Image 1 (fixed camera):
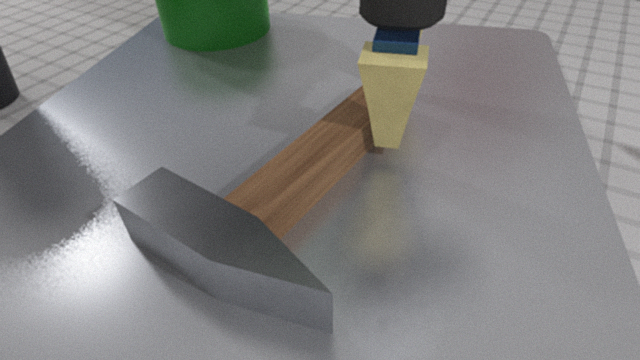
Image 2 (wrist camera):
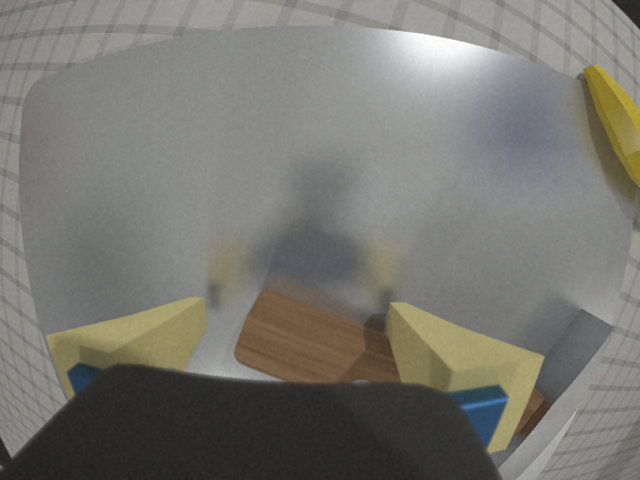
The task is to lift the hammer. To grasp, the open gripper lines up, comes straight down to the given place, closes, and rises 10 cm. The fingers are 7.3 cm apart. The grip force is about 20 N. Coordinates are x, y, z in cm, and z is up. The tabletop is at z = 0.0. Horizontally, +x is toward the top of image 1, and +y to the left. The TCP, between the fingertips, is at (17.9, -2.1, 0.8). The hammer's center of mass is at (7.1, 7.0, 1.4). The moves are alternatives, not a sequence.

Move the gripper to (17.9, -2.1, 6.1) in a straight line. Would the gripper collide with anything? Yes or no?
No

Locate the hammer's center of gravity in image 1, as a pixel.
(223, 232)

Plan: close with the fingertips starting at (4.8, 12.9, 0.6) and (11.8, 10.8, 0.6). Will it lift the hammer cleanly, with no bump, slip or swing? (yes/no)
no
